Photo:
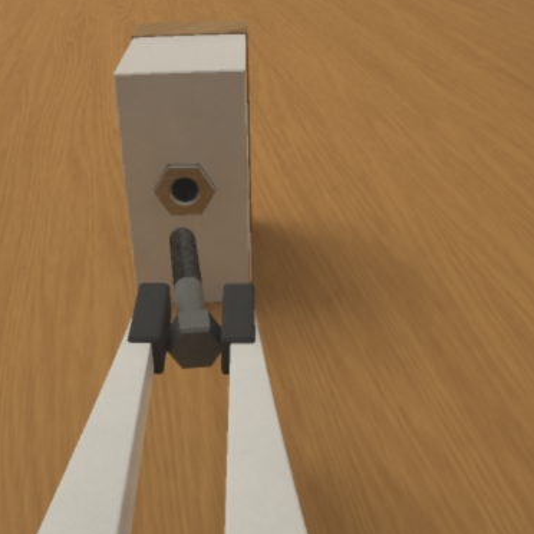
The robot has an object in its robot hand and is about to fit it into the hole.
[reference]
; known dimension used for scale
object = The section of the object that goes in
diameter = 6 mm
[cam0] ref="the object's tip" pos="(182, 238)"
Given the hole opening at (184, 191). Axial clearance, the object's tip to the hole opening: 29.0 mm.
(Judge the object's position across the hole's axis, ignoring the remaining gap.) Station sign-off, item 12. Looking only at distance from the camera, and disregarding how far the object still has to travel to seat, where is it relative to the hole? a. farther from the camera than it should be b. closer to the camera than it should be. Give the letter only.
b

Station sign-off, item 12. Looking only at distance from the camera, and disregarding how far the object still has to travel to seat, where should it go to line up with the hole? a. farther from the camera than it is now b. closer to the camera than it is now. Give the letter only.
a

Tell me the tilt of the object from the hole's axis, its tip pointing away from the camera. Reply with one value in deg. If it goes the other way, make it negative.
2

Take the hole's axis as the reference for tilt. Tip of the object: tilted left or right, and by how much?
Left by 8°

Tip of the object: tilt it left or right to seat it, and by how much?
Right by 8°

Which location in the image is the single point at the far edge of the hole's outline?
(182, 203)

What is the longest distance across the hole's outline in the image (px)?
27 px

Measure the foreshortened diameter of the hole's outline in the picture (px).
24 px

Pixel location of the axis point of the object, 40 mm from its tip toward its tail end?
(196, 349)

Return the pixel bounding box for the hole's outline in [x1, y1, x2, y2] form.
[171, 179, 198, 203]

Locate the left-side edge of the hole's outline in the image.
(171, 189)

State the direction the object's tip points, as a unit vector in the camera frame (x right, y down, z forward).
[-0.14, -0.49, 0.86]

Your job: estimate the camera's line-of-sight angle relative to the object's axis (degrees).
30°

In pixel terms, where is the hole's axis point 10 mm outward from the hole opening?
(181, 209)

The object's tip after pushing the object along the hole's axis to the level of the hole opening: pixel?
(190, 181)

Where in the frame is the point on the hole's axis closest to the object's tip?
(175, 248)
